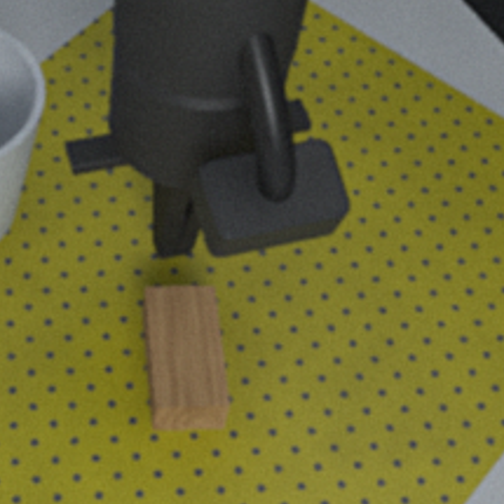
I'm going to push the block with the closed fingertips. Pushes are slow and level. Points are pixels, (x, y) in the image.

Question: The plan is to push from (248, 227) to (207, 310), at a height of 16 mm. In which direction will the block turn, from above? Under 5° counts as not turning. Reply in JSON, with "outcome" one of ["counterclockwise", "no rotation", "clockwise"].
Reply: {"outcome": "no rotation"}
